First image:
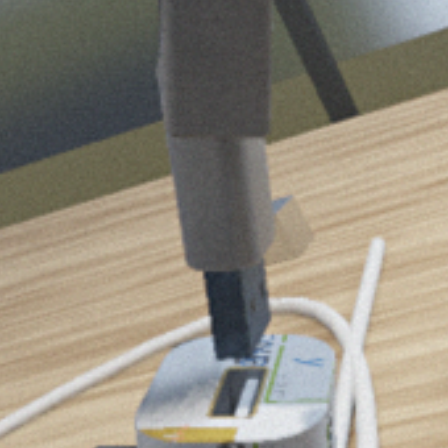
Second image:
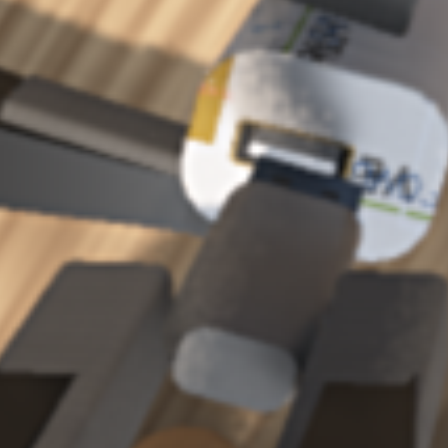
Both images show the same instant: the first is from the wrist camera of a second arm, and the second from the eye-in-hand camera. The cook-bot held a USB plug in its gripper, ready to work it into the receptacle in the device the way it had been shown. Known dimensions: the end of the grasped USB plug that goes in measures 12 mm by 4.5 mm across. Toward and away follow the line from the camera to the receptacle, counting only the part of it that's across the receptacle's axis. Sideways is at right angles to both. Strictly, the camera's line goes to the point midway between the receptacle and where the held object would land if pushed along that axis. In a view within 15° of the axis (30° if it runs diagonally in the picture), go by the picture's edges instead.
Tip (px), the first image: [244, 340]
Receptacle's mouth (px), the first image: [239, 391]
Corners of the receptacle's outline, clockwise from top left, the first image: [228, 368], [266, 368], [252, 416], [209, 416]
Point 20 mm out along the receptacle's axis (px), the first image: [231, 244]
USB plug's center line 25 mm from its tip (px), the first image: [219, 150]
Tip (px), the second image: [307, 186]
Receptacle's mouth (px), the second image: [292, 154]
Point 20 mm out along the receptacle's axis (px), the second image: [253, 237]
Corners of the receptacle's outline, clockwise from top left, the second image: [242, 121], [352, 148], [342, 187], [232, 160]
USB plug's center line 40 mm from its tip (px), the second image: [238, 362]
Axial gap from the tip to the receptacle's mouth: 5.8 mm
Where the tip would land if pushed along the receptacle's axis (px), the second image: [317, 164]
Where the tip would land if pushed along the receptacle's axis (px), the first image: [246, 380]

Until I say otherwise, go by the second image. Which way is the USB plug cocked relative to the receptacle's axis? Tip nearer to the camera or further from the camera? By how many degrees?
Further, 5 deg

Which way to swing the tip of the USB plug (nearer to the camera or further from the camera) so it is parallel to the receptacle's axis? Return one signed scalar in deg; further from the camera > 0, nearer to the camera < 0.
-5

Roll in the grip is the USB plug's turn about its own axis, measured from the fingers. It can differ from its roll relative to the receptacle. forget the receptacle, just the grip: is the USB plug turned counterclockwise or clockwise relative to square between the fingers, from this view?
clockwise

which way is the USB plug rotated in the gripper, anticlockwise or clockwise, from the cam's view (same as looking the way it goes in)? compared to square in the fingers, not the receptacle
clockwise

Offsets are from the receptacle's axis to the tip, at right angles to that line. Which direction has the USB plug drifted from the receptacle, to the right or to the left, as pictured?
It has drifted to the right.

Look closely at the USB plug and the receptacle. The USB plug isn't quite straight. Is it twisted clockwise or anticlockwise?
clockwise

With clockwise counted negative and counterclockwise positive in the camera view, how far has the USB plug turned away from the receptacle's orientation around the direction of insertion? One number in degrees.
-4°
